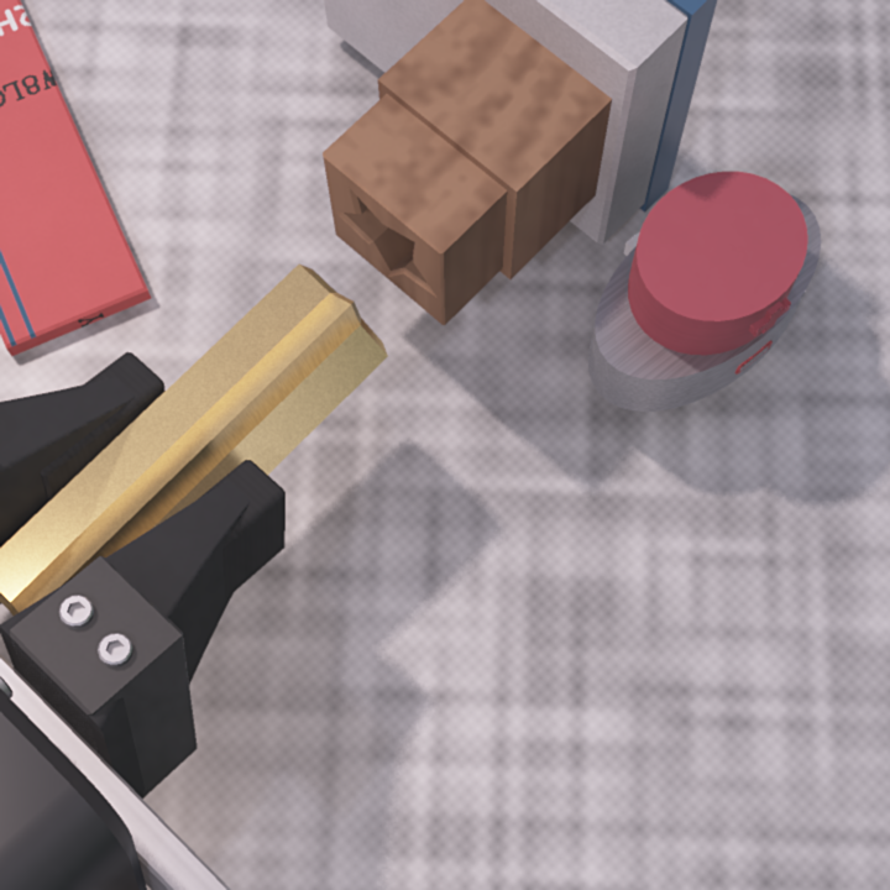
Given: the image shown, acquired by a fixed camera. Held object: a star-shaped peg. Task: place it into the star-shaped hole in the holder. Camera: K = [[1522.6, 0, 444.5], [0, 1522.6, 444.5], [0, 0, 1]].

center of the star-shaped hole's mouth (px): (384, 243)
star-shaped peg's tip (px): (345, 308)
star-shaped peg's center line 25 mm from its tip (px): (239, 410)
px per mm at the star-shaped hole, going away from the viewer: 1.8
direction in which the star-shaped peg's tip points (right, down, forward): [0.69, -0.70, 0.18]
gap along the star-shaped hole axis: 13.8 mm
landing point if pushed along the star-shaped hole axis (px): (401, 253)
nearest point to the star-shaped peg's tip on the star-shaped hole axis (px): (328, 297)

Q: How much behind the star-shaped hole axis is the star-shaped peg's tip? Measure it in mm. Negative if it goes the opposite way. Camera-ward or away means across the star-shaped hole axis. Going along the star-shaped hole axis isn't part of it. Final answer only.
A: -3.2

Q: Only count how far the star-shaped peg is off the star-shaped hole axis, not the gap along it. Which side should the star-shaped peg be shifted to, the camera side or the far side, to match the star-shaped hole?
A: The far side, 3.2 mm.

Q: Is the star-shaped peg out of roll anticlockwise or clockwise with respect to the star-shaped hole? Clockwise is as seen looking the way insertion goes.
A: anticlockwise

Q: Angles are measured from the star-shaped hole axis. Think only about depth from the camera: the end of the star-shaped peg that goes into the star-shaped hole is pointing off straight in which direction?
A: Toward the camera

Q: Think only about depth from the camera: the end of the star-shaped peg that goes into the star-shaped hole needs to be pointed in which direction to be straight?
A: Away from the camera
